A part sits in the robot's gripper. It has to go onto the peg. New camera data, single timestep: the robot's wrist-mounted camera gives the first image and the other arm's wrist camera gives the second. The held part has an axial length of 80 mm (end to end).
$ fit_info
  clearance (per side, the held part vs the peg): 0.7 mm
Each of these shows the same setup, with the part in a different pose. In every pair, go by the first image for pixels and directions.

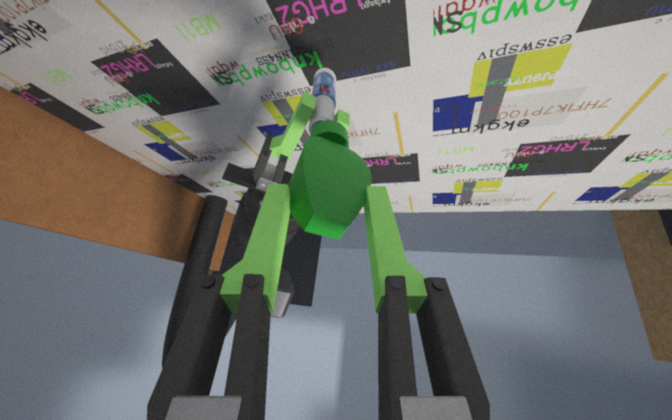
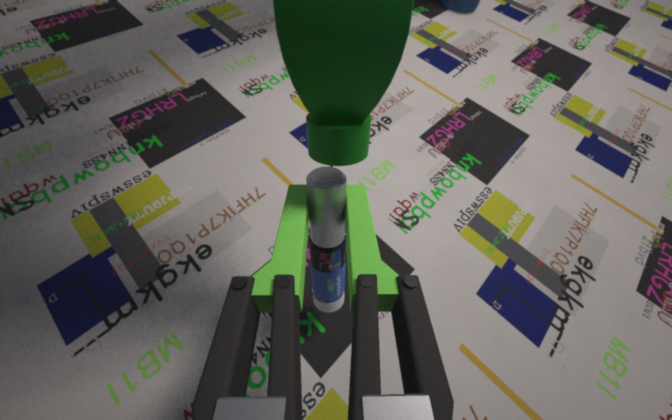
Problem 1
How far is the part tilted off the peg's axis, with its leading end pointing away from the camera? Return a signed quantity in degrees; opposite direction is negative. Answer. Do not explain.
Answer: 0.0
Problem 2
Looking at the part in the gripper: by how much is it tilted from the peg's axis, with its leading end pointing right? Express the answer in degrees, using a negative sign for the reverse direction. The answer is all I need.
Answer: 0.0
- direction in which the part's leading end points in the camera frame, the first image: [0.00, -0.72, 0.69]
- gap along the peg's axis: 9.6 mm

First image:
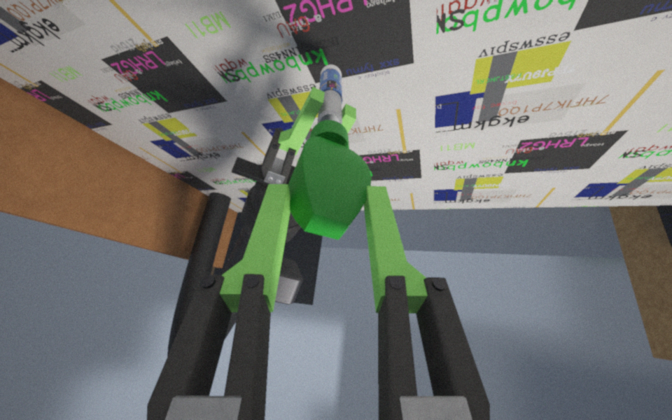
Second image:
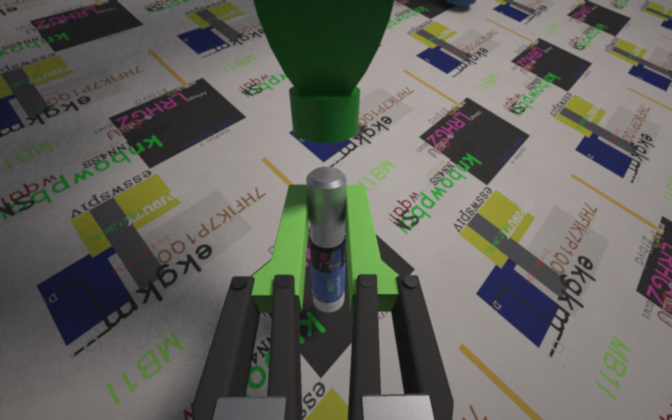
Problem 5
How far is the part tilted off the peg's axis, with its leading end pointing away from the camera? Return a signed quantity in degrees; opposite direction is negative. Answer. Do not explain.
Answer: 0.0
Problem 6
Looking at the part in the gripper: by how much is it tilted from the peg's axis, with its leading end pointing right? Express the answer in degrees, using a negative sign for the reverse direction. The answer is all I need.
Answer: 0.0
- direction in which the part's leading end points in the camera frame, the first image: [0.00, -0.72, 0.69]
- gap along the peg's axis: 20.1 mm

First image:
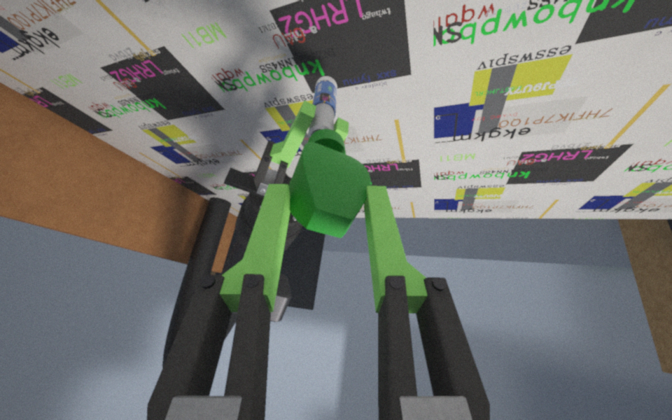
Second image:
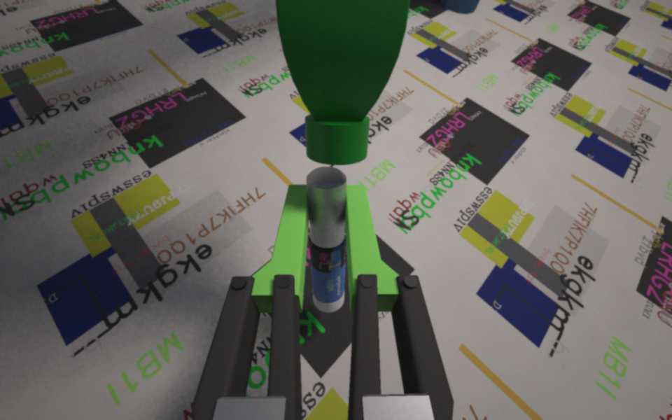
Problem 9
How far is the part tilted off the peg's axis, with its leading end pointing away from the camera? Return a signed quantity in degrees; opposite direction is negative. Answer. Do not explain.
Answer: 6.3
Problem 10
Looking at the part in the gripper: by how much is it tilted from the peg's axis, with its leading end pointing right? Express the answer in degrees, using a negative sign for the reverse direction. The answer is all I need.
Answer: -3.0
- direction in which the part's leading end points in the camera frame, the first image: [-0.05, -0.64, 0.77]
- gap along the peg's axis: 9.2 mm

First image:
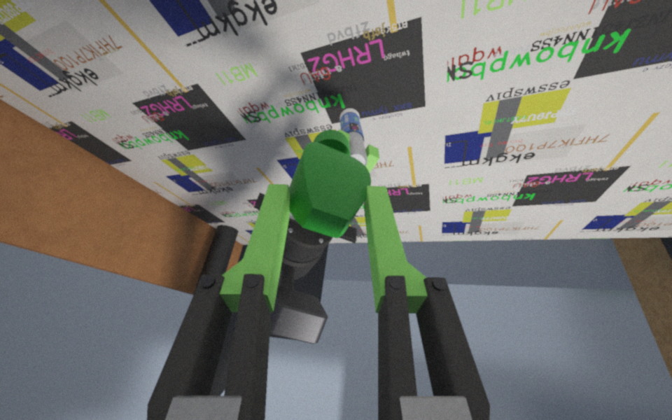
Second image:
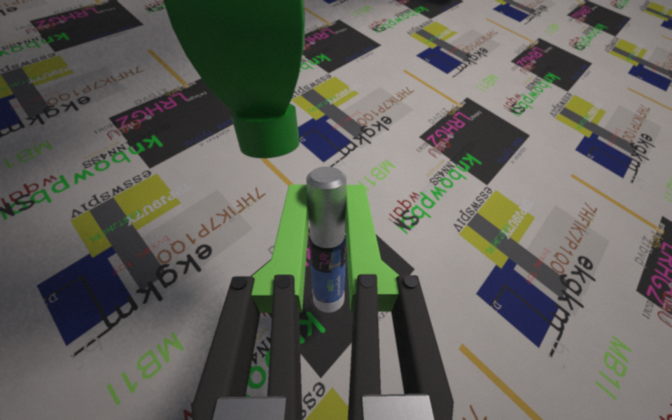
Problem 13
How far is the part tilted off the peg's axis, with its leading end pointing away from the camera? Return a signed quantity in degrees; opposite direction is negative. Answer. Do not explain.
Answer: 0.3
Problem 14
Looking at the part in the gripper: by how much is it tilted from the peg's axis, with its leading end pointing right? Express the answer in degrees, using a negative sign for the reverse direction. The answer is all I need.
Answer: 1.4
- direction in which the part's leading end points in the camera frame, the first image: [0.02, -0.63, 0.78]
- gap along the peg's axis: 10.6 mm

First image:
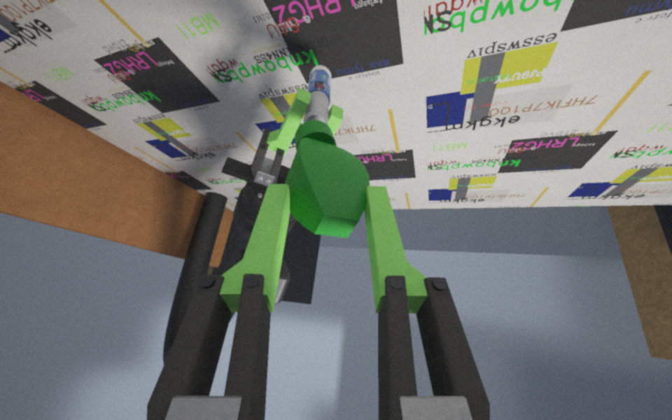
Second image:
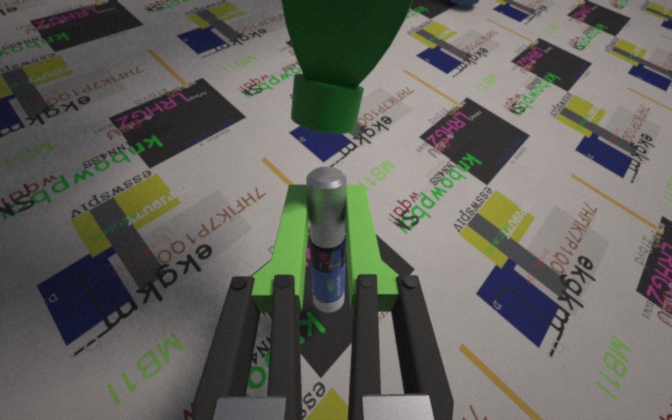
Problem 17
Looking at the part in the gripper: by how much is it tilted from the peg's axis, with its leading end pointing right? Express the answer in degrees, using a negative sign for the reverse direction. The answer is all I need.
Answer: -10.8
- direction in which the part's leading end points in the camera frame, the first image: [-0.19, -0.71, 0.68]
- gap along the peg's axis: 22.6 mm
